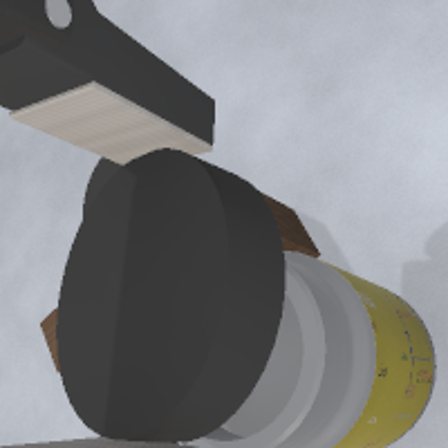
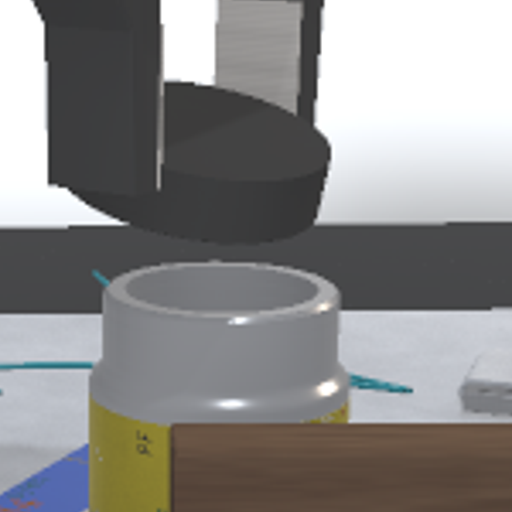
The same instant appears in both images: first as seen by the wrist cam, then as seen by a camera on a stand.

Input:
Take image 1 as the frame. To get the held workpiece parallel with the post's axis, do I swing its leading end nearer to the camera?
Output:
No
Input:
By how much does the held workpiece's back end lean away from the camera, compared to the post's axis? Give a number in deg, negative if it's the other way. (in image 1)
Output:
14
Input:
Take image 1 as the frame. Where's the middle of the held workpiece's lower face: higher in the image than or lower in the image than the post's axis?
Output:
Higher
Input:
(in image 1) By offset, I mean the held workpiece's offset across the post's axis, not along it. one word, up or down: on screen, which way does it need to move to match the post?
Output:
down
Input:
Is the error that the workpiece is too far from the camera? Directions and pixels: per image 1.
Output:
No
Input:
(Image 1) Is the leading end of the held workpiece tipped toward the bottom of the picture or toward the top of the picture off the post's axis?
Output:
Down
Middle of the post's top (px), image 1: (222, 352)
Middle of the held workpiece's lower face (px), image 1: (181, 306)
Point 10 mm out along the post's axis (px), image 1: (199, 349)
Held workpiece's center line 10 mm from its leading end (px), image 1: (144, 297)
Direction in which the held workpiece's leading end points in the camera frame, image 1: [0.79, 0.13, 0.60]
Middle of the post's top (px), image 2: (221, 288)
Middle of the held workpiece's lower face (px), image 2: (187, 188)
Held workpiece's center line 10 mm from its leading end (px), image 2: (195, 146)
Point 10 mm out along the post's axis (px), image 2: (222, 245)
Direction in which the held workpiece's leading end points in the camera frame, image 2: [-0.15, 0.84, 0.51]
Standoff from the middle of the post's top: 2.42 cm
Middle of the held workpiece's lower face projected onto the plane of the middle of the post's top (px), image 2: (185, 293)
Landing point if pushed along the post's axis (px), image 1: (239, 318)
